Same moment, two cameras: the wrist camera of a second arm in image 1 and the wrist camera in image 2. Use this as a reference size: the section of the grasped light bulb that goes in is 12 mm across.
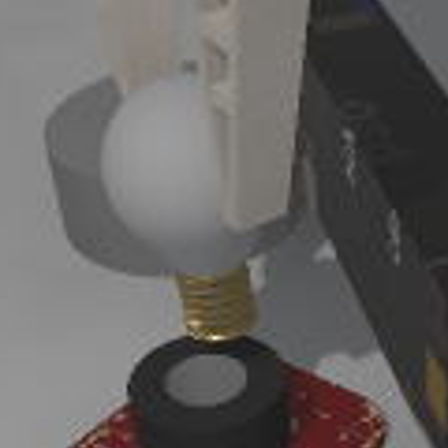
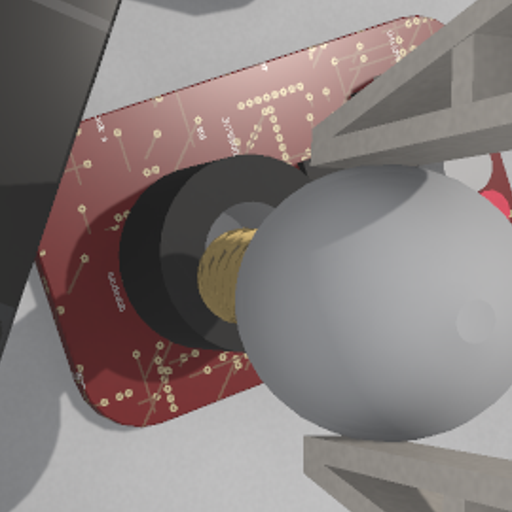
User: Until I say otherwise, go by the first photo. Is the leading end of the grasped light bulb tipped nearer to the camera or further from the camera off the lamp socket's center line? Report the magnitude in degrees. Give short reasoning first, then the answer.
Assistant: If it were straight, the grasped light bulb would be seen about 54° from end-on
It's seen about 61° from end-on
Its tail end leans 61 - 54 = 7° further from the camera, so its leading end points nearer to the camera
So: Nearer, 7°
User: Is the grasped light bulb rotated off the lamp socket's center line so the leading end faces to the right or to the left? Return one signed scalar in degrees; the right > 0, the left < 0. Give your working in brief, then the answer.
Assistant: Leading end at (222, 323)
30 mm back along its center line: (189, 150)
If it were straight, that would be at (198, 159)
The difference has a component of 7.6 px to the left
At about 6.78 px/mm, that's 7.6 / 6.78 = 1.1 mm
Its tail end leans asin(1.1 / 30) = 2° that way, so its leading end points to the right
So: 2
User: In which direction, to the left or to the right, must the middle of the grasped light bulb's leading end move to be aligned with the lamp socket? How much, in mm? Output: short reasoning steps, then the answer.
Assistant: Leading end at (222, 323), lamp socket at (206, 379)
Gap along the axis ≈ 6.8 mm
Pushed straight in, it lands at (226, 357)
Its miss has a component of 23.6 px to the right
Scale that way ≈ 6.1 px/mm
Offset = 23.6 / 6.1 = 3.9 mm
So: Left, 3.9 mm
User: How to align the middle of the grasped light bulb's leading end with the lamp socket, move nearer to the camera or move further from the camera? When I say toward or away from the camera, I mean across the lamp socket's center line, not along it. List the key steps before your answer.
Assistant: The first photo: leading end at (222, 323), lamp socket at (206, 379)
The second photo: leading end at (240, 275), lamp socket at (253, 253)
Let g be the gap along the axis, d the offset away from the first photo's camera, and s the offset to the right in the first photo
s ≈ 3.9 mm
In the first photo it looks 8.5 mm out along the axis: 0.78 g + 0.62 d - 0.01 s = 8.5
In the second photo it looks 2.5 mm across the axis (down is positive): 0.87 d - 0.5 s = 2.5
Solving: g = 6.9 mm, d = 5.1 mm
So: Nearer
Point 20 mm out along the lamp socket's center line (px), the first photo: (190, 277)
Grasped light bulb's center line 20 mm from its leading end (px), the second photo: (334, 293)
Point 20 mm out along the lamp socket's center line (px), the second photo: (346, 245)
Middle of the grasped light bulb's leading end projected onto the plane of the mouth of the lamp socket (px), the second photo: (212, 276)
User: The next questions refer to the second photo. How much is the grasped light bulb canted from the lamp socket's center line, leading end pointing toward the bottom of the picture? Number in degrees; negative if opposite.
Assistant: -7
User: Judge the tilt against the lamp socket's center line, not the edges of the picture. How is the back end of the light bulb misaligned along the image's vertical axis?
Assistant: Tilted down
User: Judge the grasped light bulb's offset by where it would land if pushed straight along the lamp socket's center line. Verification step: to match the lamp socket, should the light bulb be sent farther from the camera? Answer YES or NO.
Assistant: YES
